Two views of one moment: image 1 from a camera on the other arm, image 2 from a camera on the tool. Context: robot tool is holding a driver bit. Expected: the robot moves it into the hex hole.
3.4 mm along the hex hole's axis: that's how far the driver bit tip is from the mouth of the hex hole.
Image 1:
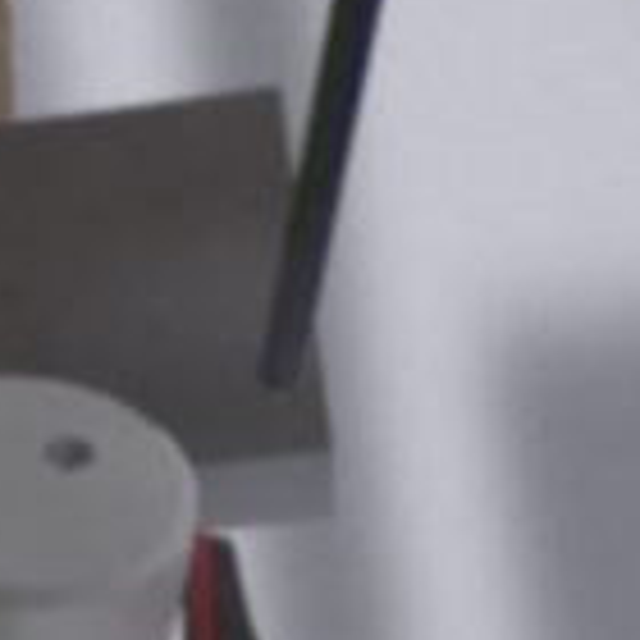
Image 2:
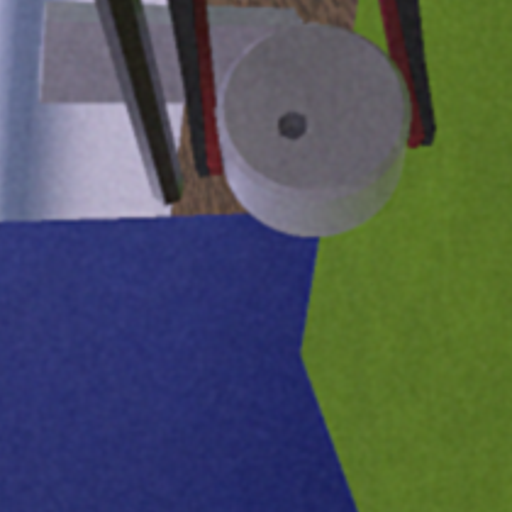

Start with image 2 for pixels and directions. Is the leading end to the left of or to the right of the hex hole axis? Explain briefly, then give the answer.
Leading end at [169, 191], hex hole at [292, 125]
Gap along the axis ≈ 3.4 mm
Pushed straight in, it lands at [171, 200]
Its miss has a component of 130.4 px left
Scale that way ≈ 6.69 px/mm
Offset = 130.4 / 6.69 = 19.5 mm
=> Left
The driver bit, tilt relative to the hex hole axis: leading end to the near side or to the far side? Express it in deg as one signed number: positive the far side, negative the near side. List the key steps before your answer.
If it were straight, the driver bit would be seen about 23° from end-on
It's seen about 24° from end-on
Its back end leans 24 - 23 = 1° to the far side, so its leading end points to the near side
=> -1
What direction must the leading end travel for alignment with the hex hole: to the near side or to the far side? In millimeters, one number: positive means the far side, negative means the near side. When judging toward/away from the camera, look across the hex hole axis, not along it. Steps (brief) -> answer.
Image 2: leading end at [169, 191], hex hole at [292, 125]
Image 1: leading end at [279, 383], hex hole at [69, 452]
Let g be the gap along the axis, d the offset away from image 2's camera, and s the offset to the right in image 2
s ≈ -19.5 mm
In image 2 it looks -8.6 mm out along the axis: 0.43 g + 0.89 d + 0.13 s = -8.6
In image 1 it looks 8.6 mm out along the axis: 0.79 g - 0.61 d - 0.03 s = 8.6
Solving: g = 3.6 mm, d = -8.5 mm
=> 8.5
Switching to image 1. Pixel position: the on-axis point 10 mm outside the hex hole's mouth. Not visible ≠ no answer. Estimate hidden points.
[79, 359]
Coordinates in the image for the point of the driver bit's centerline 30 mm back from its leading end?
[339, 90]
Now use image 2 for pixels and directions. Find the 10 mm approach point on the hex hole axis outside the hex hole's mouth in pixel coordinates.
[291, 95]
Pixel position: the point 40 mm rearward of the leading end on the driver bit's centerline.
[131, 50]
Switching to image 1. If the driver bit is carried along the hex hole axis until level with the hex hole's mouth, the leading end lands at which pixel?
[273, 412]
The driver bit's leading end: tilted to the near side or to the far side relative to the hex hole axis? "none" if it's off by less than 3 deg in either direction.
none
